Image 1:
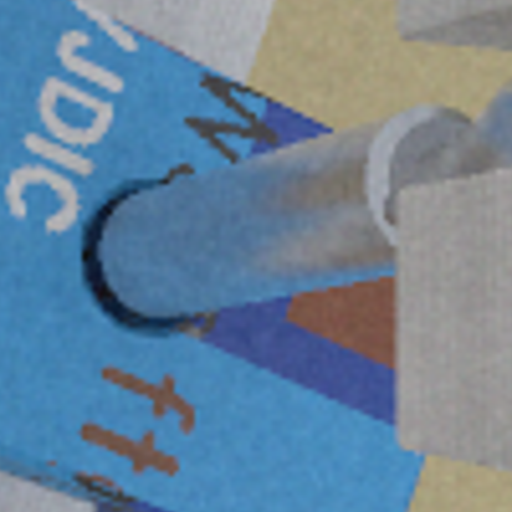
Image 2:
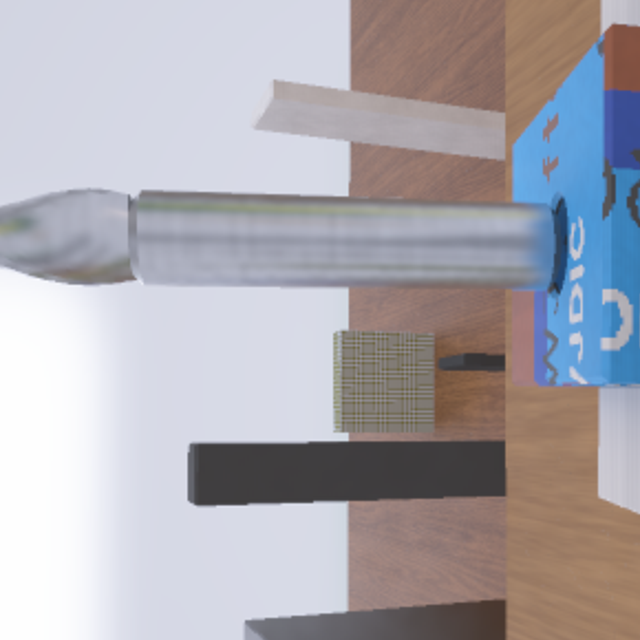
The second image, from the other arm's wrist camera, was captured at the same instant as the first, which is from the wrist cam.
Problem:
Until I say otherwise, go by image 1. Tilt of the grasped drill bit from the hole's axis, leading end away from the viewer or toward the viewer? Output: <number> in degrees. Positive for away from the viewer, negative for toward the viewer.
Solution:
0

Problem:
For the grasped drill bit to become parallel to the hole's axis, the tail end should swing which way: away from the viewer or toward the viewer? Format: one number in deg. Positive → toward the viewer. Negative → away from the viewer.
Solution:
0

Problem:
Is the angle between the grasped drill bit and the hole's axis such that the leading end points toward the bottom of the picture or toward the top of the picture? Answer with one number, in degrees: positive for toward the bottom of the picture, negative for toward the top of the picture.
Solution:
1
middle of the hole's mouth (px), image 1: (153, 258)
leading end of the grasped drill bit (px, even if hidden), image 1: (155, 255)
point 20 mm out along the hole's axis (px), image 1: (356, 220)
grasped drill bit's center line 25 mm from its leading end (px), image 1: (422, 188)
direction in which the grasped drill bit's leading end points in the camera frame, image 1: [-0.47, 0.01, 0.88]
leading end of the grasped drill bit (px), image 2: (553, 246)
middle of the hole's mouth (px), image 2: (556, 245)
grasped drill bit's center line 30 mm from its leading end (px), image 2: (74, 236)
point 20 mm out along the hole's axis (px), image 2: (250, 231)
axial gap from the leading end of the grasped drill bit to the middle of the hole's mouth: 0.2 mm
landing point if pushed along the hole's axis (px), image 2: (556, 246)
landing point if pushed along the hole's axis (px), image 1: (153, 255)
